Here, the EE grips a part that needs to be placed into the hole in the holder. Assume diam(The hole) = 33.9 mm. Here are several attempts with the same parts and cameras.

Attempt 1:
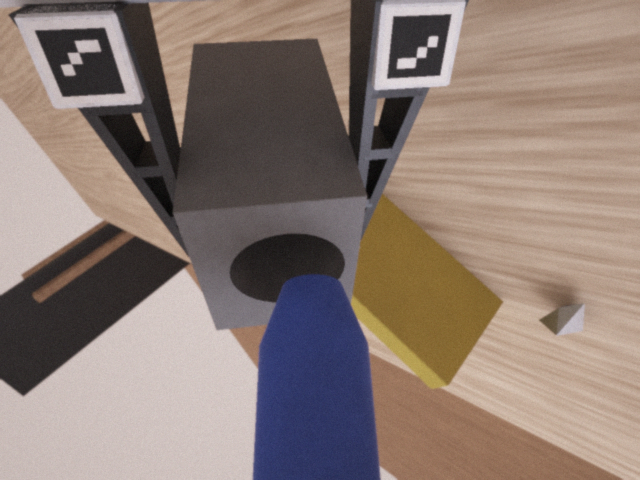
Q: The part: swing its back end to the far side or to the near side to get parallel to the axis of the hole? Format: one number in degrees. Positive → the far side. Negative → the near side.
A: -9

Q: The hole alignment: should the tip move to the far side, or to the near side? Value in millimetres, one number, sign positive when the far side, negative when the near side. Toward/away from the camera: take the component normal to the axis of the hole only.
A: -1.9

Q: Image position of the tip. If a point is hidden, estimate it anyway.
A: [312, 287]

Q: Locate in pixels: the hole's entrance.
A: [288, 271]

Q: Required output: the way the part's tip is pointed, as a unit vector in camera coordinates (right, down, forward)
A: [-0.03, -0.86, 0.52]

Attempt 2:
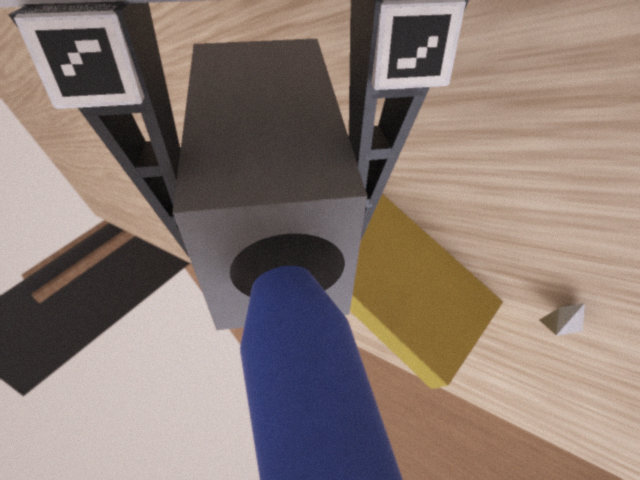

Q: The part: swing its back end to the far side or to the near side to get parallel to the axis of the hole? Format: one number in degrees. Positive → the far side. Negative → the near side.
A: -2

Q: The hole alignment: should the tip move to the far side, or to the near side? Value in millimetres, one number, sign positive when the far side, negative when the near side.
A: 0.2

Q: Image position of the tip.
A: [282, 284]

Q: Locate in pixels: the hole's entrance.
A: [288, 271]

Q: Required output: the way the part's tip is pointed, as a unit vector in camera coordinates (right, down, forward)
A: [-0.26, -0.76, 0.59]
